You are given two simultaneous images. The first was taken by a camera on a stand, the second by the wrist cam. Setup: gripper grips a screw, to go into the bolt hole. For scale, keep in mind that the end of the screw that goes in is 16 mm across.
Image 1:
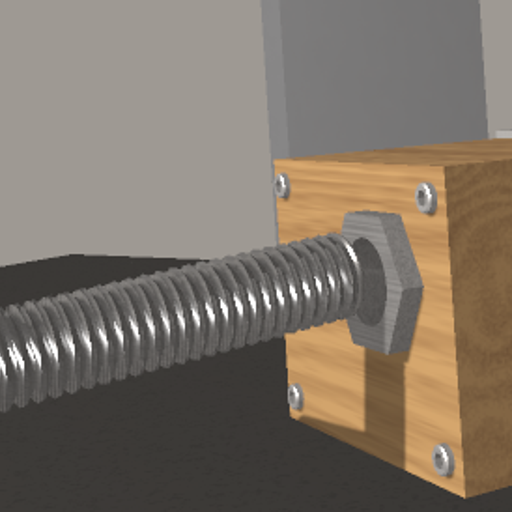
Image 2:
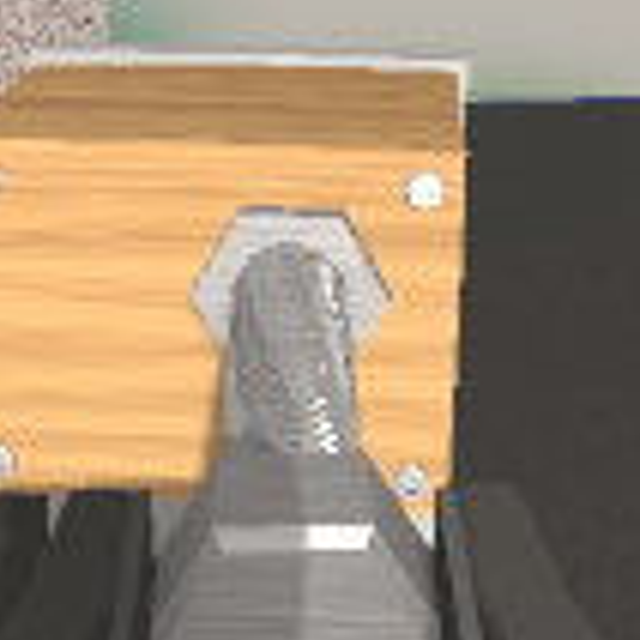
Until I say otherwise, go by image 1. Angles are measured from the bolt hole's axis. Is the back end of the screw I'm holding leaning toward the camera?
Yes.
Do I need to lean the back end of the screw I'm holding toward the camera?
No.
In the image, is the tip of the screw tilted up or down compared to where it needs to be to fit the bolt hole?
up
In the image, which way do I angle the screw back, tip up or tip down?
Tip down
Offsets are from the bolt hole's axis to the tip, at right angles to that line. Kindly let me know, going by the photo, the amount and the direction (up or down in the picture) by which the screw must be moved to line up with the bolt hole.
Down, 2.0 mm
